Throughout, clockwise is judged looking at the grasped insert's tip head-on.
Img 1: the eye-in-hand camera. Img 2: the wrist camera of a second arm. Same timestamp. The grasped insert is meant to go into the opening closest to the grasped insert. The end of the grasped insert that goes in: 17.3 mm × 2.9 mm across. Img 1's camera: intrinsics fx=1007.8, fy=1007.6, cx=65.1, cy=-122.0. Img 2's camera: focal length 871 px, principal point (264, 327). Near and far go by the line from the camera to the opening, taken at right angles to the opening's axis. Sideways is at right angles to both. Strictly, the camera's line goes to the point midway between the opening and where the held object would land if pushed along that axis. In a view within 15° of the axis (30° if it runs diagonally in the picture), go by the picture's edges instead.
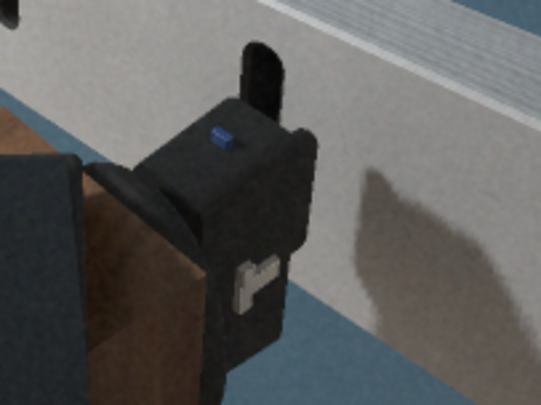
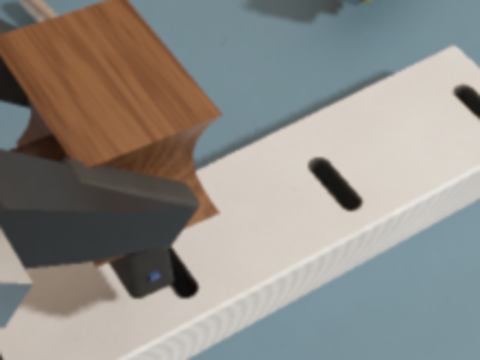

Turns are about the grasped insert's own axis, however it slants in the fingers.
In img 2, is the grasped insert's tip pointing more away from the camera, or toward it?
Away
